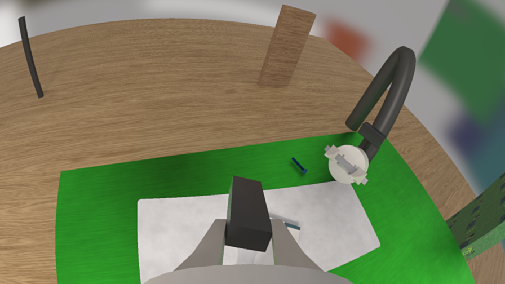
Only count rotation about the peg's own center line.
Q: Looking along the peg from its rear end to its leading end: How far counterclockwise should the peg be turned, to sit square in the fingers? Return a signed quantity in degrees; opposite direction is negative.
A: +15
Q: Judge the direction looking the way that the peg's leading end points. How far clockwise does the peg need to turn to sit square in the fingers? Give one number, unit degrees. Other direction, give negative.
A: -15
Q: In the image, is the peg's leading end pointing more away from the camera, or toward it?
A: away
